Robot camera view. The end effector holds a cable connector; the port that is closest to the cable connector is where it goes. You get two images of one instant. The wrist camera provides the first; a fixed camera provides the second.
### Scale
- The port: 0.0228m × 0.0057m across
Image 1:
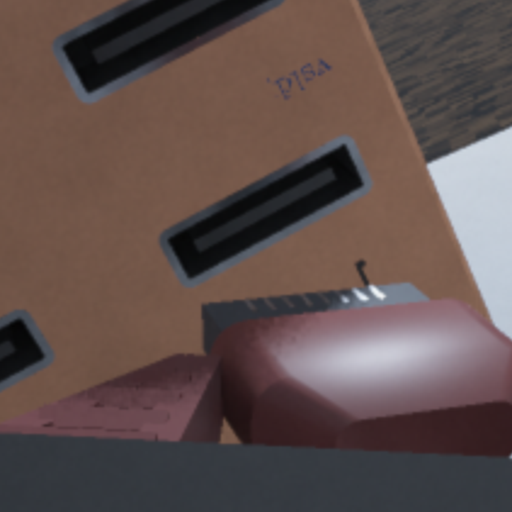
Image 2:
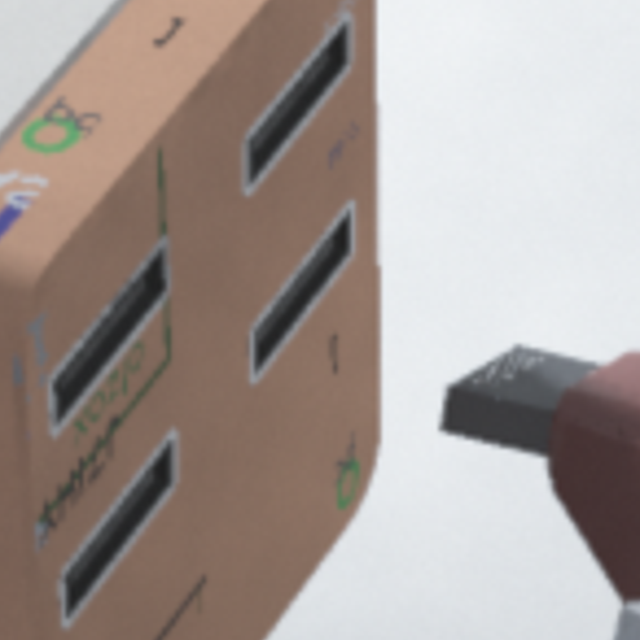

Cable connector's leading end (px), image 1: (307, 314)
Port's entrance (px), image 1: (267, 211)
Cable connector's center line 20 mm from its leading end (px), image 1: (377, 388)
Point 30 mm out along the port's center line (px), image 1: (343, 304)
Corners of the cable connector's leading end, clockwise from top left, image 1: (200, 302), (408, 281), (407, 326), (202, 349)
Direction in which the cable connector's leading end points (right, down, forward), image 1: [-0.37, -0.38, 0.85]
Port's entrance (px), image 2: (302, 291)
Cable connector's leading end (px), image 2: (477, 387)
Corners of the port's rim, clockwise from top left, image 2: (350, 207), (351, 251), (253, 377), (252, 332)
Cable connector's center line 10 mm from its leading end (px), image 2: (571, 409)
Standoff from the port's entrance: 21 mm
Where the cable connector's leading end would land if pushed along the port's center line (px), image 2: (291, 335)
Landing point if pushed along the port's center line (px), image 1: (259, 250)
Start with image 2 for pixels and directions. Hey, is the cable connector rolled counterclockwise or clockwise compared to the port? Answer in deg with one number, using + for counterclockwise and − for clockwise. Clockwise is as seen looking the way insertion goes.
-26
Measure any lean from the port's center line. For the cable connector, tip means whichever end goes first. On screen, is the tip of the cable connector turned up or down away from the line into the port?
down
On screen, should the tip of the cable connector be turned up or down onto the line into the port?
up
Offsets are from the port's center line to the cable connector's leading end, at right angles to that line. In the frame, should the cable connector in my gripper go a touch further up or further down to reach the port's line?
up
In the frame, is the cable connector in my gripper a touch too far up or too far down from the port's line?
down
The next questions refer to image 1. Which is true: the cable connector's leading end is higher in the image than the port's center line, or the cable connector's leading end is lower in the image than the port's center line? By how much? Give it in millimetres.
4 mm lower
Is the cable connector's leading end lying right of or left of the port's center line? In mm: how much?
1 mm left
